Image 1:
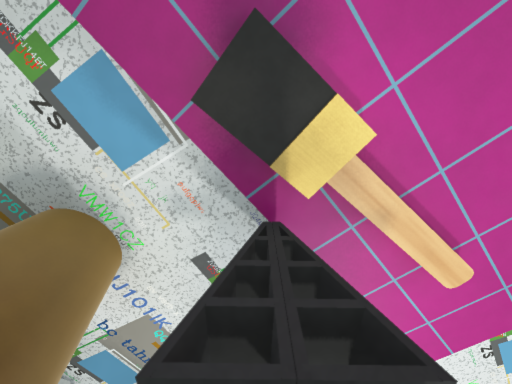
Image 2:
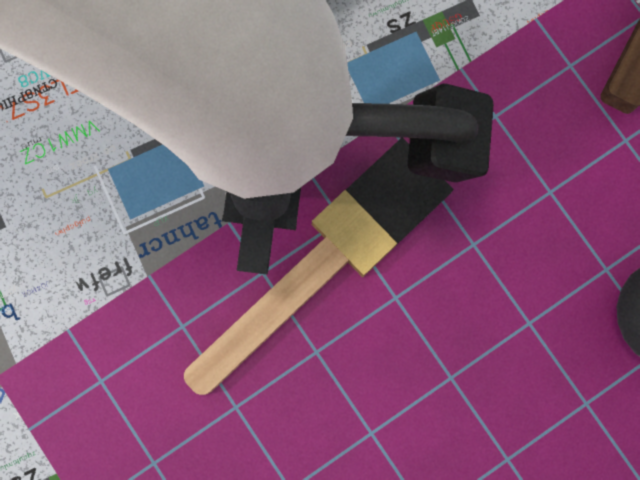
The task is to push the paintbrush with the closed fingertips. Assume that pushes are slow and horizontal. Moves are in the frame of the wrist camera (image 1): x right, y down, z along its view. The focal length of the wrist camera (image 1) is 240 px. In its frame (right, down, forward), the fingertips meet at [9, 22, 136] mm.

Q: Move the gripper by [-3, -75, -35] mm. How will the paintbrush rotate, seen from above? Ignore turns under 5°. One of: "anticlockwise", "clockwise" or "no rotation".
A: clockwise

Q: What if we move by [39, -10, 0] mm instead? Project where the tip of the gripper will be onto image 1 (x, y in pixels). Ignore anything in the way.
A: [339, 212]

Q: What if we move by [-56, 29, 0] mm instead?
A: [172, 281]
